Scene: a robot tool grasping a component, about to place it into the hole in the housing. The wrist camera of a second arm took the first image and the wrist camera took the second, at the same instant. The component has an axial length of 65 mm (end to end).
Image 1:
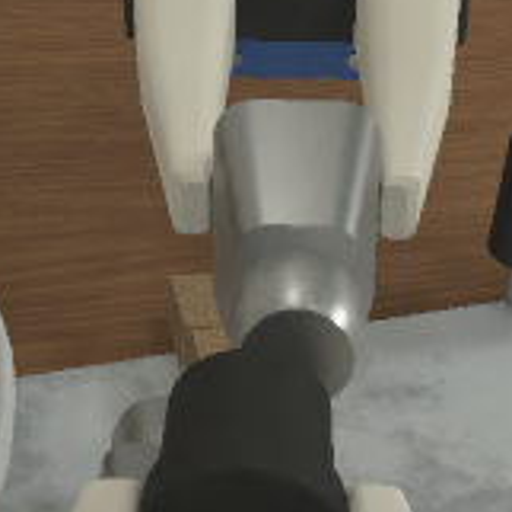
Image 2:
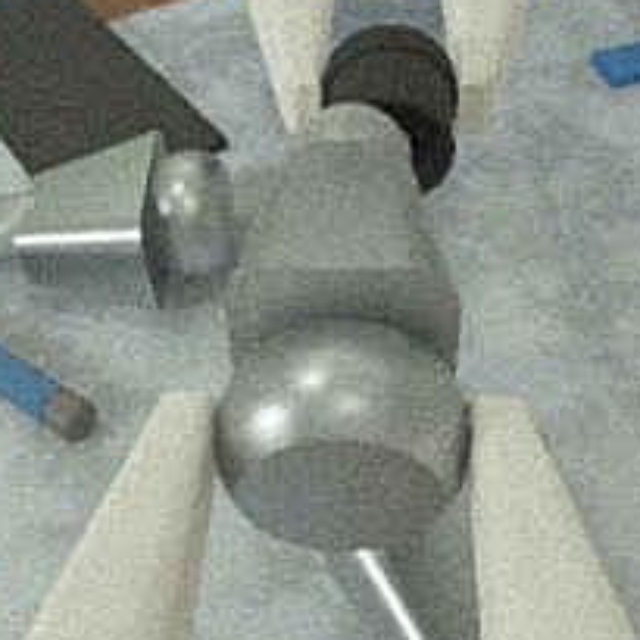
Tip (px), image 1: x=296, y=359
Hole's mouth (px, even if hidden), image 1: x=249, y=411
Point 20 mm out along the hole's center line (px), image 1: x=254, y=320
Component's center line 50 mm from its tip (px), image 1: x=294, y=215
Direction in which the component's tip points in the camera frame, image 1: [-0.01, 0.36, -0.93]
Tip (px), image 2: x=351, y=140
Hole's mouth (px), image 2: x=389, y=152
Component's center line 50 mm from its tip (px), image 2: x=343, y=394
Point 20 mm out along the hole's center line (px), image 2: x=390, y=222
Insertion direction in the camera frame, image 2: [0.02, -0.51, 0.86]
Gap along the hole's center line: 5 mm
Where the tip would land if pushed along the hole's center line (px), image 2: x=352, y=125
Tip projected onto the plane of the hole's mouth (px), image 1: x=296, y=382

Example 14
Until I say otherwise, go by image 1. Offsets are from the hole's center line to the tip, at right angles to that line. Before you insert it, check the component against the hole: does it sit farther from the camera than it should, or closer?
Closer

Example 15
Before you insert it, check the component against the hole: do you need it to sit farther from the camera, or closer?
Farther

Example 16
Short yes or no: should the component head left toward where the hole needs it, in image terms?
Yes

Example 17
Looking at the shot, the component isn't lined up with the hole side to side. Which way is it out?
Right

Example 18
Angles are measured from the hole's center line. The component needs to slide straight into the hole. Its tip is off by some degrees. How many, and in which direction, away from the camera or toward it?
9 degrees, toward the camera.

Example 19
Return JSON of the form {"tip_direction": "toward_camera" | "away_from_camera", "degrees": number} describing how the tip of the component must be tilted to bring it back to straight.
{"tip_direction": "away_from_camera", "degrees": 9}
